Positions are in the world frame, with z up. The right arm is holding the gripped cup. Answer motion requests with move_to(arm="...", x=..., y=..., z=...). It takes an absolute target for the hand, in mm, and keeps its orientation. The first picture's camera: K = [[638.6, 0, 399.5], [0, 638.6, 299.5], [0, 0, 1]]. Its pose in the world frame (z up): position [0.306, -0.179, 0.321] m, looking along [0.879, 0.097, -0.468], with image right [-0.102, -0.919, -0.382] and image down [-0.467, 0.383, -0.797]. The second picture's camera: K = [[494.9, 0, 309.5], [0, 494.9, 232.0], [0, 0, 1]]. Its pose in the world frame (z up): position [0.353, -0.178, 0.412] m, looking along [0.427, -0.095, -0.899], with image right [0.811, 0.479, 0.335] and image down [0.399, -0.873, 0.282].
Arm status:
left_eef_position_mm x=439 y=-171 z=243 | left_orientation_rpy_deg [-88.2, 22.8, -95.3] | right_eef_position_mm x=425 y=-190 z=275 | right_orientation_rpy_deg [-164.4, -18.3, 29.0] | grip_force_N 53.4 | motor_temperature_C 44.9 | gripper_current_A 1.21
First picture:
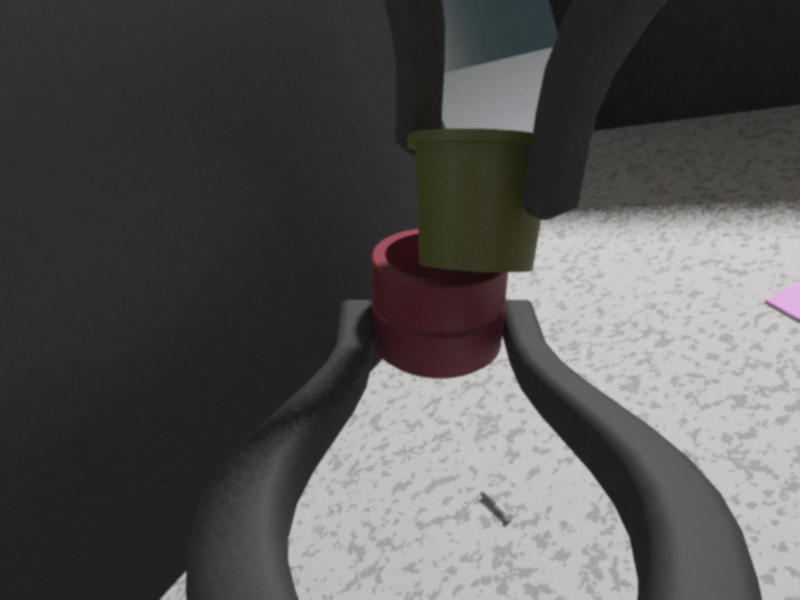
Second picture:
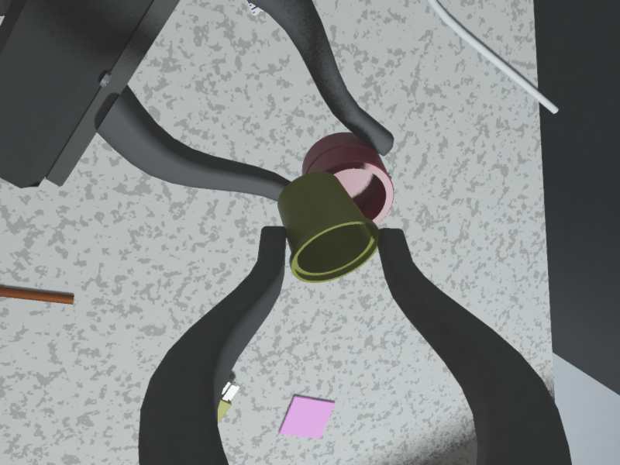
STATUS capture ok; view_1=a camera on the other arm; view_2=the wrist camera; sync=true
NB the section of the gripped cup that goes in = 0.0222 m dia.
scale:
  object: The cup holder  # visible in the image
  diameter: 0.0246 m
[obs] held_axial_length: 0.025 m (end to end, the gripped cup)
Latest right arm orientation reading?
[-164.4, -18.3, 29.0]

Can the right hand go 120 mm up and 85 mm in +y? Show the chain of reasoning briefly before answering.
Now at x=425 y=-190 z=275
Move by x=0 y=85 z=120
x: 425 + 0 = 425
y: -190 + 85 = -105
z: 275 + 120 = 395
=> move_to(arm="right", x=425, y=-105, z=395)

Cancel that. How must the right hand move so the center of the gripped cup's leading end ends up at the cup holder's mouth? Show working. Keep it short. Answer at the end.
Now at x=425 y=-190 z=275
Move by x=15 y=6 z=-2
x: 425 + 15 = 440
y: -190 + 6 = -184
z: 275 - 2 = 273
=> move_to(arm="right", x=440, y=-184, z=273)
